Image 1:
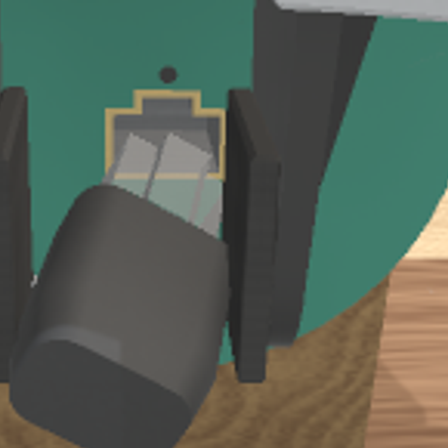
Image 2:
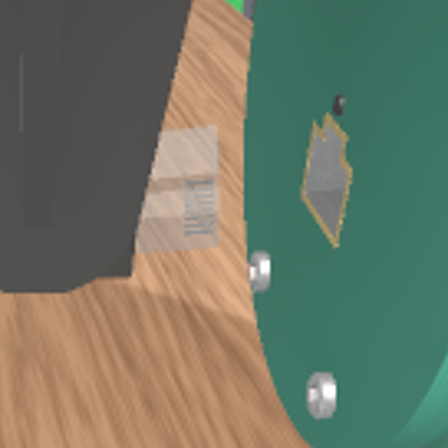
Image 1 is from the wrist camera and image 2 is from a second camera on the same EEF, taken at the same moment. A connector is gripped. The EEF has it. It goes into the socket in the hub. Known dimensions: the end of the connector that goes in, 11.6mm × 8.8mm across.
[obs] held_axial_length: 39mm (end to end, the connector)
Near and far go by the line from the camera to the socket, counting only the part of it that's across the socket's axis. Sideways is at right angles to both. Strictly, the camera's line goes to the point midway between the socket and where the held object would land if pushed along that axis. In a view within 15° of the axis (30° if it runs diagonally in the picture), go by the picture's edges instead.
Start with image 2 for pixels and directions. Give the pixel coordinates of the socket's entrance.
(324, 184)

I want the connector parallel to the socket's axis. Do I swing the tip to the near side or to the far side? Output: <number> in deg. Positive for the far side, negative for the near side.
13

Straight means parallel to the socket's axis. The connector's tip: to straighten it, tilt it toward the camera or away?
Away, by 13°.

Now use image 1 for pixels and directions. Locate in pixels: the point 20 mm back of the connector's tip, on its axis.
(135, 280)

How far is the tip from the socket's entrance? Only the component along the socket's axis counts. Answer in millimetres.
12.0 mm

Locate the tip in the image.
(165, 180)

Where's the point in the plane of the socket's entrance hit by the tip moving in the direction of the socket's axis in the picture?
(158, 142)

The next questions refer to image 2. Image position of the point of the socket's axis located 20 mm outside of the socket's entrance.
(150, 197)

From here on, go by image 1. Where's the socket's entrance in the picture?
(166, 144)

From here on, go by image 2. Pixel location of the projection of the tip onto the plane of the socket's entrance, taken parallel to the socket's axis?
(322, 178)

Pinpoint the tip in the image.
(218, 186)

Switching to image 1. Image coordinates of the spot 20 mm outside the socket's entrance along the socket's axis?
(179, 212)

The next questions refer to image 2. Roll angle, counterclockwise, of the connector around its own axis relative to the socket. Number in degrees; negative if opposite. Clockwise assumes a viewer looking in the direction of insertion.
-27

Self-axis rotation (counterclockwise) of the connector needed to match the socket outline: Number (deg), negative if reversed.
27

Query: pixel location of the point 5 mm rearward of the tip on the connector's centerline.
(174, 191)

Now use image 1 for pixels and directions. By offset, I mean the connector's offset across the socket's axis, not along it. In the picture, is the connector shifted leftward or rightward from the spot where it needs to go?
It's shifted leftward.

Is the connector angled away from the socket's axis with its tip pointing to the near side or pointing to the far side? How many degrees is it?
4 degrees to the near side

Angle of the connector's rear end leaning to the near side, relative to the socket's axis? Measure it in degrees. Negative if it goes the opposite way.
-4
